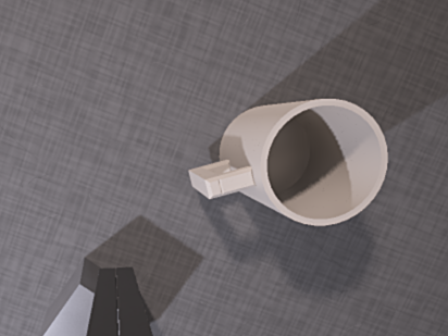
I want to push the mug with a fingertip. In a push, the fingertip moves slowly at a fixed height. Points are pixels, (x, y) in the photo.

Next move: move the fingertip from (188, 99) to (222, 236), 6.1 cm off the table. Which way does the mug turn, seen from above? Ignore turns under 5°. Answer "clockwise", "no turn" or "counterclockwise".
counterclockwise
